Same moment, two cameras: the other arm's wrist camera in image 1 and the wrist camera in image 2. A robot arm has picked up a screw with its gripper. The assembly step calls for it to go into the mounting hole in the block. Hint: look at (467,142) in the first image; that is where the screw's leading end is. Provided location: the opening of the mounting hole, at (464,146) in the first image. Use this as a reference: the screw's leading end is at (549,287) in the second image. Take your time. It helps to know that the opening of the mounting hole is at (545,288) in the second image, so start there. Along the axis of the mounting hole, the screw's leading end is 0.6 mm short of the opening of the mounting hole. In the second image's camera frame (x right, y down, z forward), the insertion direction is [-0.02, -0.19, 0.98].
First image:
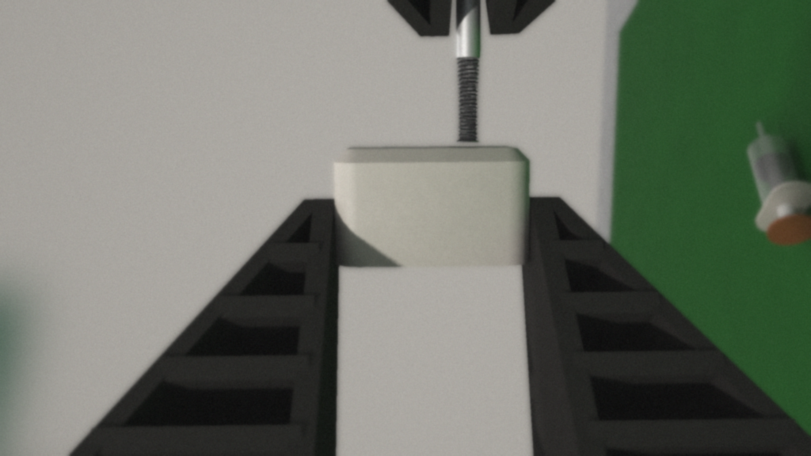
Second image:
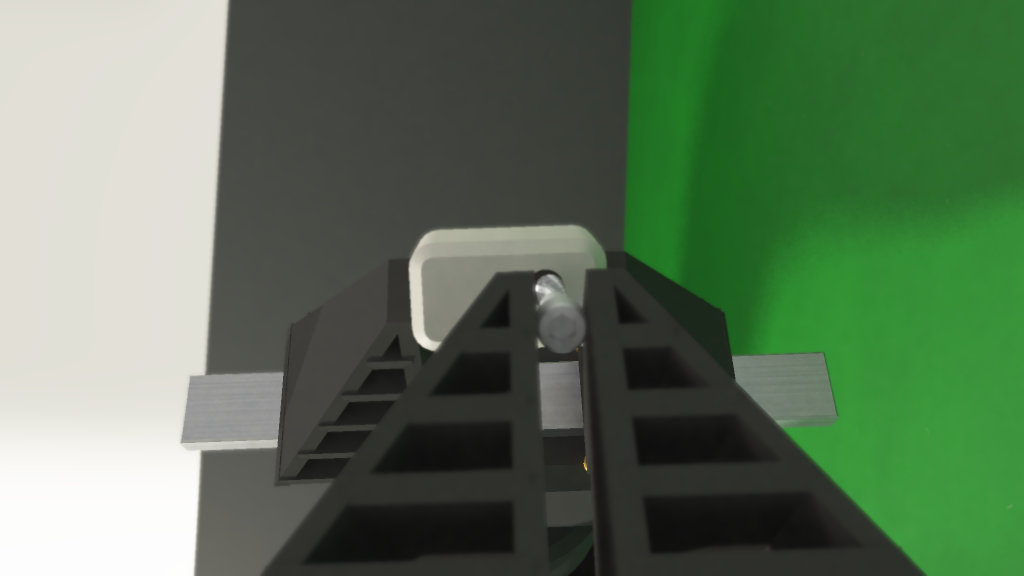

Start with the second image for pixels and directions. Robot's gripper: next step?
It's lined up and straight, so push it straight in.
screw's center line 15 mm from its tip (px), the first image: (468,43)
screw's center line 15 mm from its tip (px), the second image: (556,309)
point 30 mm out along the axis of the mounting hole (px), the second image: (560,337)
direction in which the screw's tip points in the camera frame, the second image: [-0.02, -0.19, 0.98]
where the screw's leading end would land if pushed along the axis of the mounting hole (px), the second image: (549,286)
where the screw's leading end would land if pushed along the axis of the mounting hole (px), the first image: (467,146)
